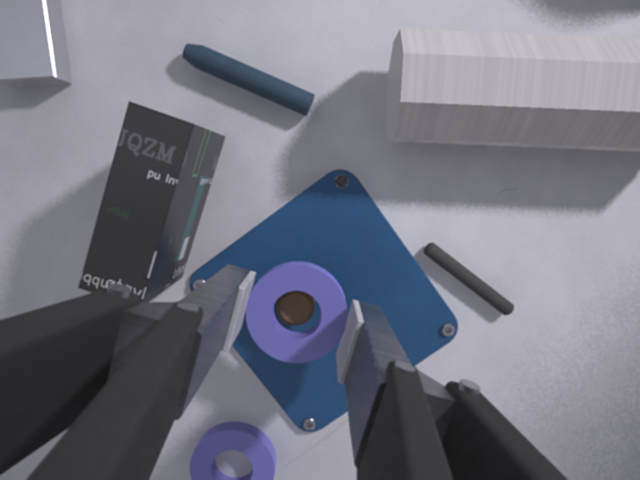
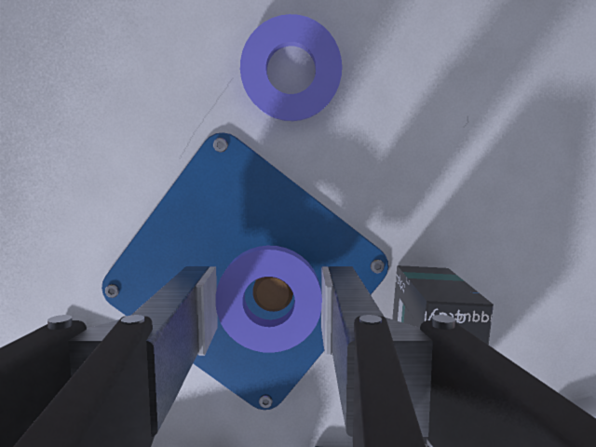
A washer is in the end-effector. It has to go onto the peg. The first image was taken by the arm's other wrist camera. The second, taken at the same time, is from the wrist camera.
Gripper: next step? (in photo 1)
It's lined up and straight, so guide it straight on.
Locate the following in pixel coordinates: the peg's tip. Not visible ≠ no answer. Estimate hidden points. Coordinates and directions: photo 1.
(295, 308)
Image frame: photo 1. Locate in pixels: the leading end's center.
(297, 308)
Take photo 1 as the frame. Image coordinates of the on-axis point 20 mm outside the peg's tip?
(291, 326)
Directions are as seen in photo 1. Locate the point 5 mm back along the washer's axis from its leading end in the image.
(296, 313)
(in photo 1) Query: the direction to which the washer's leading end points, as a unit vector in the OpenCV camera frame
[0.00, -0.15, 0.99]
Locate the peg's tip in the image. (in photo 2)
(272, 293)
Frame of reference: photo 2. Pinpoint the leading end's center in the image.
(269, 295)
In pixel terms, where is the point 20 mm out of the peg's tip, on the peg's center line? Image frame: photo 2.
(269, 313)
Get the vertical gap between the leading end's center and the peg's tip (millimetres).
1.1
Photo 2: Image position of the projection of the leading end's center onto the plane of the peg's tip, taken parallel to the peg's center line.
(270, 294)
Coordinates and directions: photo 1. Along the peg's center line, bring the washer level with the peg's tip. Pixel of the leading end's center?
(297, 308)
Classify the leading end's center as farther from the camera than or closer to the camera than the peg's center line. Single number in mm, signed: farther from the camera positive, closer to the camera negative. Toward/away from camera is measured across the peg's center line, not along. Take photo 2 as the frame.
0.5
